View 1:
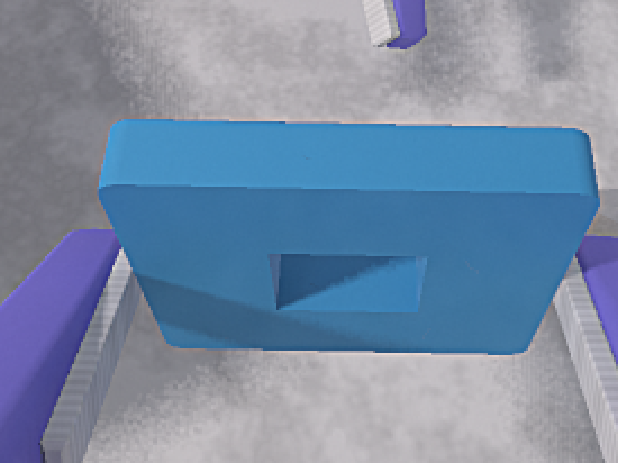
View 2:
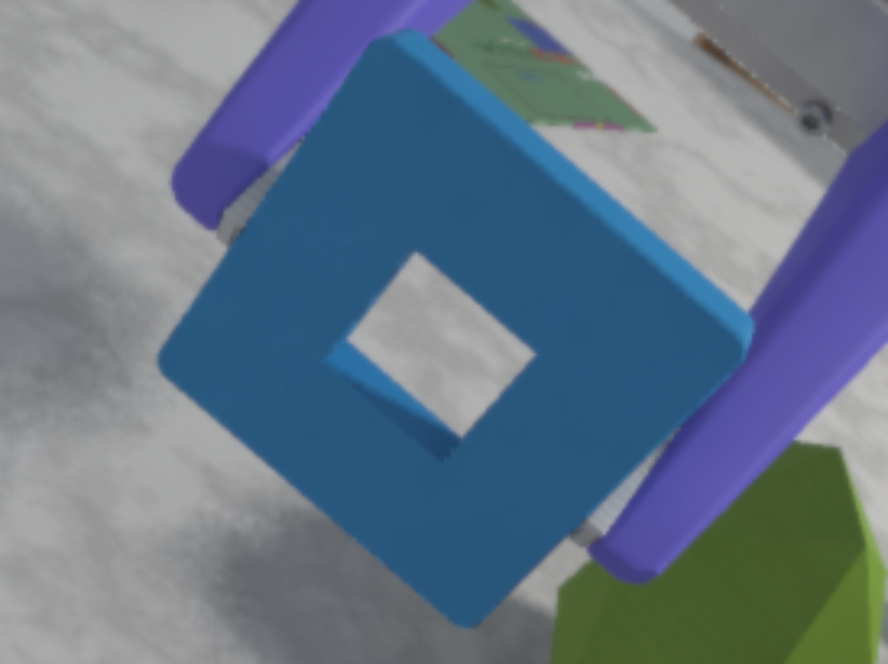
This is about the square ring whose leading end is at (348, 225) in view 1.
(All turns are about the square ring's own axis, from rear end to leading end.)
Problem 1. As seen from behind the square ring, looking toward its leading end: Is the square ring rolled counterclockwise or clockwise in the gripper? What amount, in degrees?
0.0 degrees
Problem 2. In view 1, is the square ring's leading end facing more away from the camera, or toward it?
away
